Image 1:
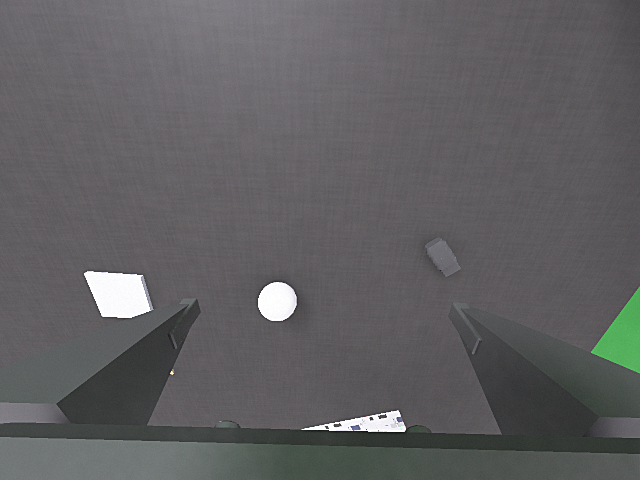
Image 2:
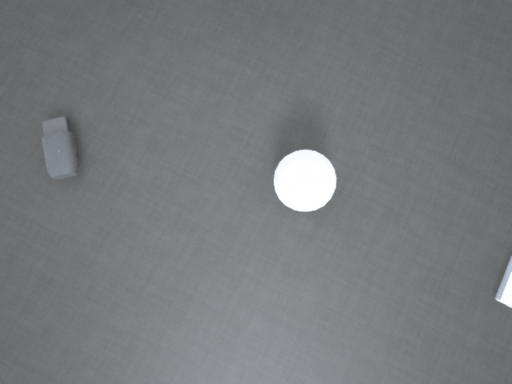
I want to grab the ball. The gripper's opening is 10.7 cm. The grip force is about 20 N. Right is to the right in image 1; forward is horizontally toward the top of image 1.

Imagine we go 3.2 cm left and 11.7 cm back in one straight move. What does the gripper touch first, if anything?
Nothing
